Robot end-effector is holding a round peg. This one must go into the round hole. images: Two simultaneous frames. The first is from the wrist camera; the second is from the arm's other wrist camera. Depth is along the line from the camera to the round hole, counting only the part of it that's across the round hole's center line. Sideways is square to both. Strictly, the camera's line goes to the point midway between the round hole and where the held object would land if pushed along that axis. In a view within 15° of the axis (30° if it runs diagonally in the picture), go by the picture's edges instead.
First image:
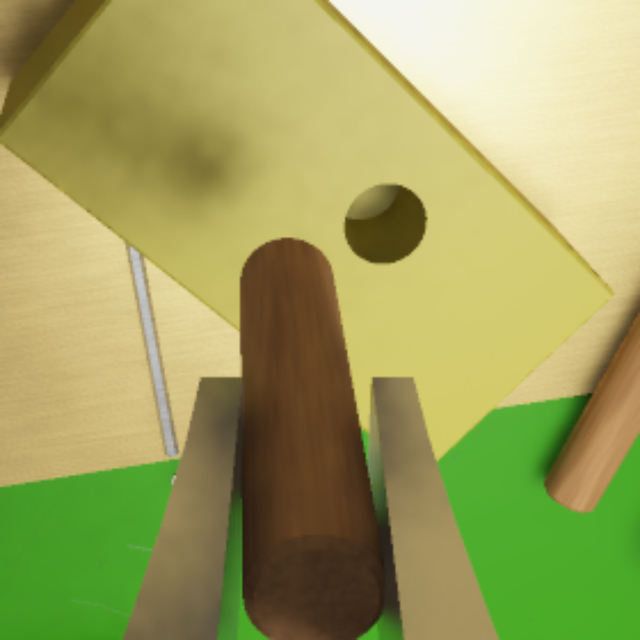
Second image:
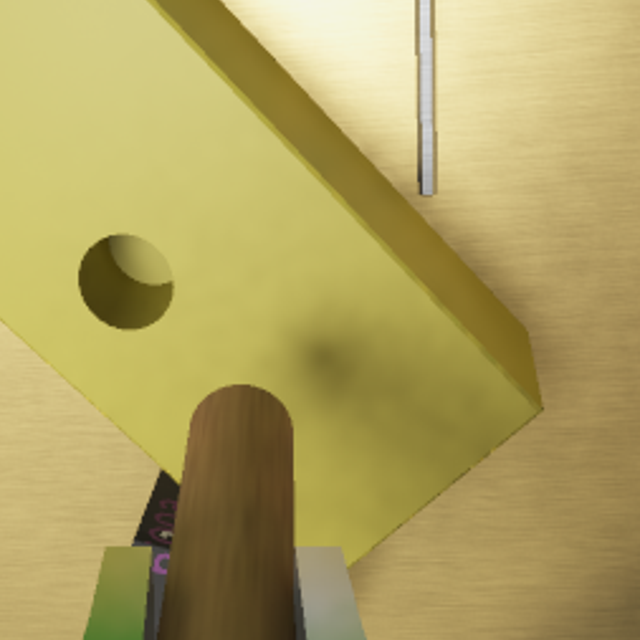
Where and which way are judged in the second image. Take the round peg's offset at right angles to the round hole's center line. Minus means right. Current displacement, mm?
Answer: -23.0 mm
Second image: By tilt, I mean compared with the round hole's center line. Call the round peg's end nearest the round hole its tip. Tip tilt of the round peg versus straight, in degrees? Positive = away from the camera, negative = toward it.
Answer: +2°
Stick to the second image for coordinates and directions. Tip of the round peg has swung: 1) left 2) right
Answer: 1
